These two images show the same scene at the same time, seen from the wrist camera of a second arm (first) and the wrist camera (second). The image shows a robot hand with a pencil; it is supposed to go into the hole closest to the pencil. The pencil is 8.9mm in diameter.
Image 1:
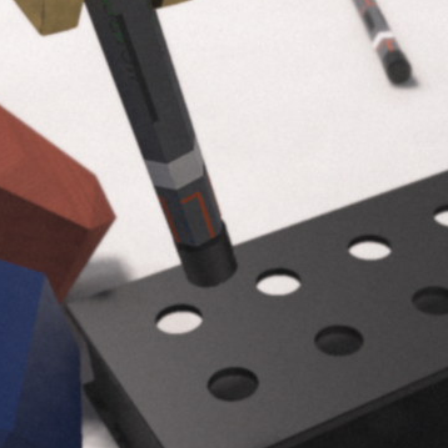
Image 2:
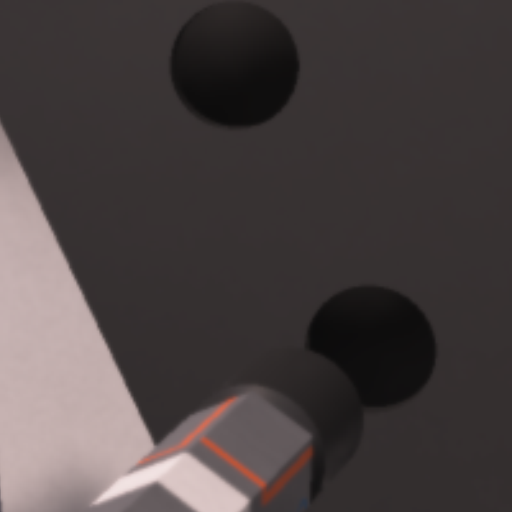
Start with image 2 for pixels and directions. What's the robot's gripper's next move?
Swing the pencil's rear end 10 degrees to the right and 7 degrees toward the top of the picture, pivoting on its leading end. Shift the pencil 0.16 cm to the right. Then guide it straight in.
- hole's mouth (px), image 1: (233, 383)
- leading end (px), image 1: (213, 272)
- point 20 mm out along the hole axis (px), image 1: (225, 296)
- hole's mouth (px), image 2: (370, 349)
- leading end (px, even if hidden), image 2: (300, 409)
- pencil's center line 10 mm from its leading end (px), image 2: (249, 459)
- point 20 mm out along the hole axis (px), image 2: (335, 403)
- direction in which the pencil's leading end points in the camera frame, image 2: [0.46, -0.24, 0.86]
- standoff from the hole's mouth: 2.47 cm
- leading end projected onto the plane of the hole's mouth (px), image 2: (347, 342)
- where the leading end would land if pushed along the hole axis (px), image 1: (224, 382)
